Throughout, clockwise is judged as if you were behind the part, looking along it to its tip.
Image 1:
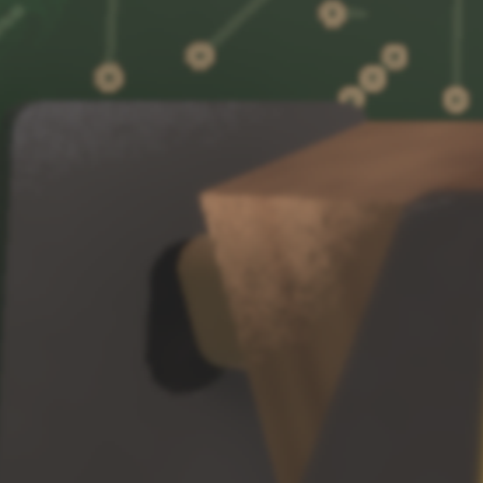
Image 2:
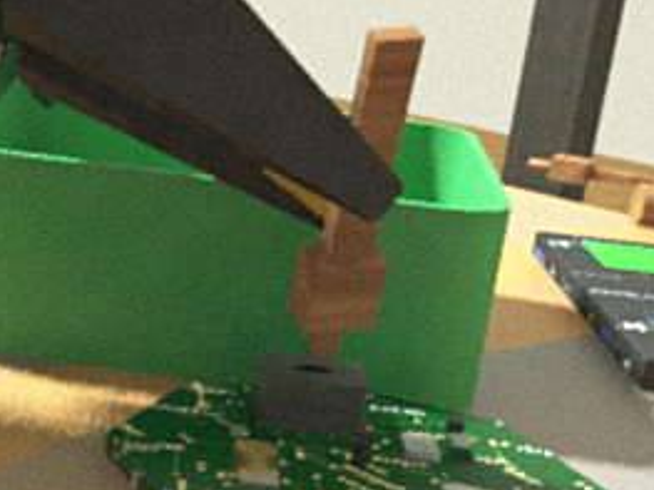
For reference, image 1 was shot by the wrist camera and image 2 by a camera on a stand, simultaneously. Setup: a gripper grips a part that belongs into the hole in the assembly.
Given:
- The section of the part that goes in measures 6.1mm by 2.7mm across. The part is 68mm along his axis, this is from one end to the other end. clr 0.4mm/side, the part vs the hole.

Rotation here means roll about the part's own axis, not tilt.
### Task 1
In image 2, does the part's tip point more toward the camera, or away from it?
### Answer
away

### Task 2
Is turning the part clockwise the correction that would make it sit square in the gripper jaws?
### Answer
yes
